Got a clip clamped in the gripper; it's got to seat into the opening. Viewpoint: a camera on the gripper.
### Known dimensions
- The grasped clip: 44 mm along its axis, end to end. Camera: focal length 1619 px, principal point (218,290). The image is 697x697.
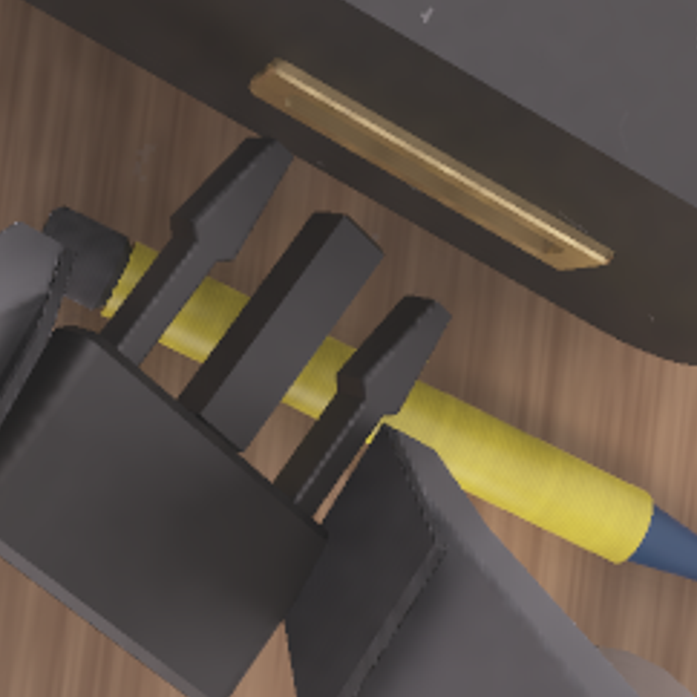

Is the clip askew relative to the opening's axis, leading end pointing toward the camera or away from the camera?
away

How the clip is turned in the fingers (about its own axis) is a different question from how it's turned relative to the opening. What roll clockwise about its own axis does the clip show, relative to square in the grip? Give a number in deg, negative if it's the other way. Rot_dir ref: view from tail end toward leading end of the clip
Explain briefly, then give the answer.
Across its leading end, its midline runs from (259,137) to (437,315)
Square in the fingers, that would run from (240,141) to (461,315)
So it's rolled about 21° clockwise
So: 21

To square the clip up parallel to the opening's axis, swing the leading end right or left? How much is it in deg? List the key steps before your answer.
Leading end at (351,229)
30 mm back along its center line: (166,486)
If it were straight, that would be at (202,511)
The difference has a component of 43.4 px left
At about 10.91 px/mm, that's 43.4 / 10.91 = 4.0 mm
Its tail end leans asin(4.0 / 30) = 8° that way, so its leading end points right
So: left, 8°

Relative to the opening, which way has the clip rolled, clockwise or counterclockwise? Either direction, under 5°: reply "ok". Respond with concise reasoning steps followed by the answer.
Across its leading end, its midline runs from (259,137) to (437,315)
Matched to the opening, that would run from (240,141) to (460,315)
So it's rolled about 20° clockwise
So: clockwise

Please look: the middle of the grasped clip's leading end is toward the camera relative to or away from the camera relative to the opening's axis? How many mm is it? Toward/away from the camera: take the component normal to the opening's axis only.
toward, 0.6 mm

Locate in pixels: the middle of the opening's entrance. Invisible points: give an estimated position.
(423,176)

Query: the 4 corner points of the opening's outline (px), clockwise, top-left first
(280,102), (294,93), (568,251), (545,255)

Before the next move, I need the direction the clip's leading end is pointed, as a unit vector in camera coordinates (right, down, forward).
[0.58, -0.78, 0.22]

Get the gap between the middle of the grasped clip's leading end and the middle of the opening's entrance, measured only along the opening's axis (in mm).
7.9 mm

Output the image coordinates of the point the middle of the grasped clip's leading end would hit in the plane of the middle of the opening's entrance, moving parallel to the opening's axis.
(389,157)
